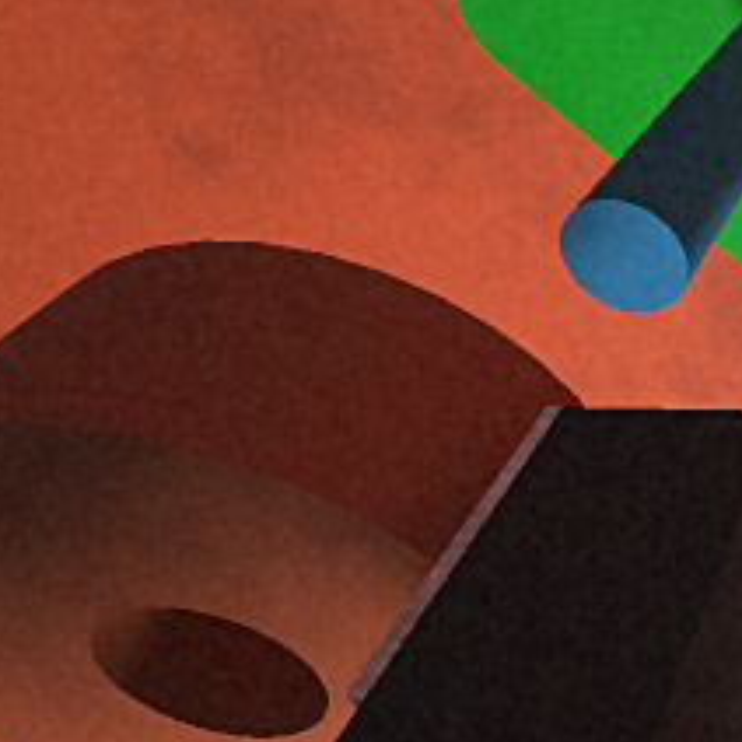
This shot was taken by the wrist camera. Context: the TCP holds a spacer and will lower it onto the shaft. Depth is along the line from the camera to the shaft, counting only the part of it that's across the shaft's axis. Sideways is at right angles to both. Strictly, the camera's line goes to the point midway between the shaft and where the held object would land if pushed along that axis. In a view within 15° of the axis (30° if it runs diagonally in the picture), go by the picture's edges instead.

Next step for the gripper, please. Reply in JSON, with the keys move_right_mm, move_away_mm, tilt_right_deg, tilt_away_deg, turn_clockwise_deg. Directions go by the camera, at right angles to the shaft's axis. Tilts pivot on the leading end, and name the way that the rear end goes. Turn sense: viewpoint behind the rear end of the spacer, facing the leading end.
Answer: {"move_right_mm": 4.5, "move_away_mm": -9.3, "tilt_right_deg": -3, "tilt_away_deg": -1, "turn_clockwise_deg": 0}
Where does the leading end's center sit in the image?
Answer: (361, 477)
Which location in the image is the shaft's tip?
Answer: (624, 258)
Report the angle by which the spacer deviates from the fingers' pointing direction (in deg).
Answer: 3
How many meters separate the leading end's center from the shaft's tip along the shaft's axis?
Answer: 0.026 m
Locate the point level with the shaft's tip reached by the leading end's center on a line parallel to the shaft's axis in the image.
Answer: (521, 292)
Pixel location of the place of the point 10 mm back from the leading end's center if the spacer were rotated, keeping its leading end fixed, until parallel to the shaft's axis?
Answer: (272, 581)
